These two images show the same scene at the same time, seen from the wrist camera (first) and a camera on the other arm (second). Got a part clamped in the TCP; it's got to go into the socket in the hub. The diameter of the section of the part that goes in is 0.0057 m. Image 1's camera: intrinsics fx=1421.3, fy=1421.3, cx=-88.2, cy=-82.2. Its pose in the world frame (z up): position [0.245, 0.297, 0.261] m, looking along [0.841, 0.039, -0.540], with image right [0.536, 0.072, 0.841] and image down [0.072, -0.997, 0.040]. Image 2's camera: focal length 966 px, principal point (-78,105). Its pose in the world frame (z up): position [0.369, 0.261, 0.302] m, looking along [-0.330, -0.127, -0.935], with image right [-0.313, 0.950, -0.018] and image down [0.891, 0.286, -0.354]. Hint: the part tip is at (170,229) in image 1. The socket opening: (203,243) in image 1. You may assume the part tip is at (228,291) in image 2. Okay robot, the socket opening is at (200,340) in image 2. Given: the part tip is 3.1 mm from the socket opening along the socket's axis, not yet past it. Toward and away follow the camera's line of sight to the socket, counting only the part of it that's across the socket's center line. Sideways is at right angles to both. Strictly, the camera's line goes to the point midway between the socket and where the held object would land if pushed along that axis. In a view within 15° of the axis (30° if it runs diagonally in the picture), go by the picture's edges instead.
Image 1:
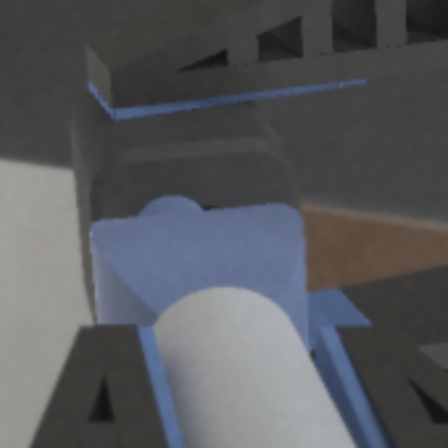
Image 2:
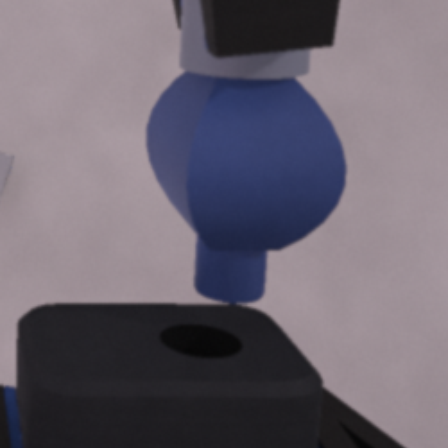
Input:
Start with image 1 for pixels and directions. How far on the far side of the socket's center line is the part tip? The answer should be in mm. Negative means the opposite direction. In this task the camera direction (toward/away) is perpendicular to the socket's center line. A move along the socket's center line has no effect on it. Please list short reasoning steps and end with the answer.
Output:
Image 1: leading end at (170,229), socket at (203,243)
Image 2: leading end at (228,291), socket at (200,340)
Let g be the gap along the axis, d the offset away from image 1's camera, and s the offset to the right in image 1
s ≈ -1.9 mm
In image 1 it looks -1.8 mm out along the axis: 0.46 g + 0.89 d + 0.02 s = -1.8
In image 2 it looks 4.3 mm out along the axis: 0.91 g - 0.22 d - 0.34 s = 4.3
Solving: g = 3.1 mm, d = -3.6 mm
Answer: -3.6

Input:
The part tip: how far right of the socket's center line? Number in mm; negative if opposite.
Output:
-1.9
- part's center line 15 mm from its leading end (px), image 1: (209,328)
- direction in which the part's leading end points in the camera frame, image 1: [0.01, -0.22, 0.98]
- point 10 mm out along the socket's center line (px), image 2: (207,222)
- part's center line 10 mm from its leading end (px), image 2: (235,175)
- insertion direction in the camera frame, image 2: [0.00, 0.98, 0.20]
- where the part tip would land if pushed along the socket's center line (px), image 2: (226,325)
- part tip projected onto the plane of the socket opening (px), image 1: (164,212)

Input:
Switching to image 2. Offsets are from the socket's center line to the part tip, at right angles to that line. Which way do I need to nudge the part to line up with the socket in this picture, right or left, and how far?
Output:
Left, 2.0 mm
